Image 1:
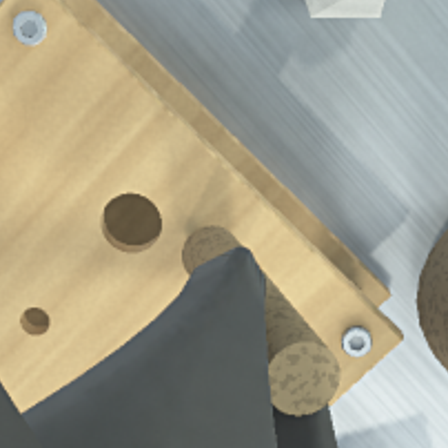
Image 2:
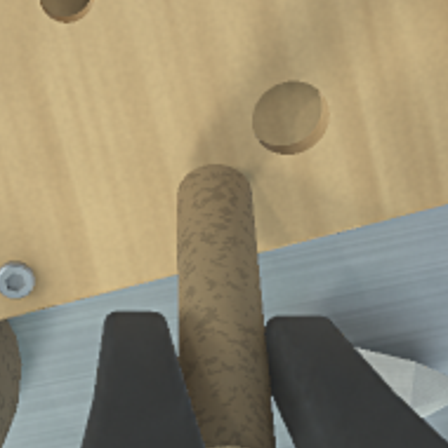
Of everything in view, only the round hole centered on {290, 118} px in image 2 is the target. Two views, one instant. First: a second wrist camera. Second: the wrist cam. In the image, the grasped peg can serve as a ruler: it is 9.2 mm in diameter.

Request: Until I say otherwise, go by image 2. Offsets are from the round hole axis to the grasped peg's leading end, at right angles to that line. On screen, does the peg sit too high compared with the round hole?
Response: No

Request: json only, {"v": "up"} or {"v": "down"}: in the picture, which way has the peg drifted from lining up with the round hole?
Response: {"v": "down"}

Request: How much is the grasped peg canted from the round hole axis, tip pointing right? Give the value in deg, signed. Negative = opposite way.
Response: +6

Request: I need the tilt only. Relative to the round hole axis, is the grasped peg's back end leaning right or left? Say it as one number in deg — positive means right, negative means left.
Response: -6

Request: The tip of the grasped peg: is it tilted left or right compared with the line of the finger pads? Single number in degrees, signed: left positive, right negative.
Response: -6

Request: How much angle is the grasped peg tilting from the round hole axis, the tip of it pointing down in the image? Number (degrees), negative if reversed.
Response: -12
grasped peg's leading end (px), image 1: (210, 254)
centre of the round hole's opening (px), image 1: (131, 223)
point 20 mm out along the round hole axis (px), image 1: (117, 260)
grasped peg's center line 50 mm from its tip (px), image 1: (296, 370)
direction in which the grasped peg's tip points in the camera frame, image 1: [-0.24, -0.34, 0.91]
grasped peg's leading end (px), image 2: (214, 195)
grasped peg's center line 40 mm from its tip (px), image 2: (224, 397)
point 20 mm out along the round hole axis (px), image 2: (328, 165)
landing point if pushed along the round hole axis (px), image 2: (209, 186)
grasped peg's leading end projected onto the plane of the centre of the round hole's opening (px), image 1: (211, 247)

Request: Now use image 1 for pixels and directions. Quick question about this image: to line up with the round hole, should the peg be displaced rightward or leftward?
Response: It should be displaced leftward.

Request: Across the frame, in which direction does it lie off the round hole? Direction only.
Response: right
